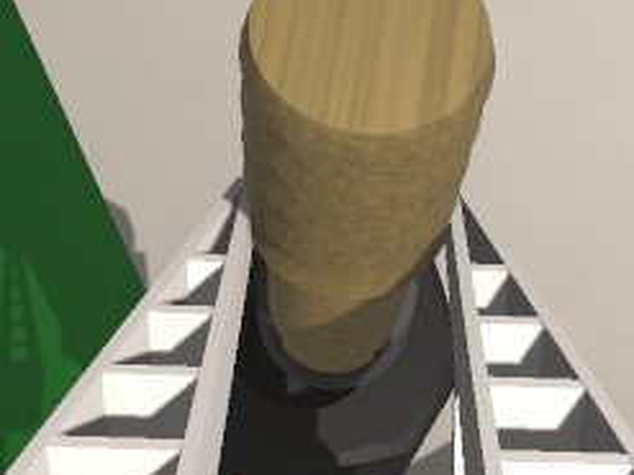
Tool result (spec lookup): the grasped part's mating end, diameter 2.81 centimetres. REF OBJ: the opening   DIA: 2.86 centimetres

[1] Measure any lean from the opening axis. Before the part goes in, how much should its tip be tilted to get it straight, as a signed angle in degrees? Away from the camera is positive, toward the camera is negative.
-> -4°
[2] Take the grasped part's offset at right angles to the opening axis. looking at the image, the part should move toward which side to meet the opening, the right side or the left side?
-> the left side
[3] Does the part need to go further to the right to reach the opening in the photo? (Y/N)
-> N
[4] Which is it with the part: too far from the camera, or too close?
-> Too close to the camera, 2 mm.
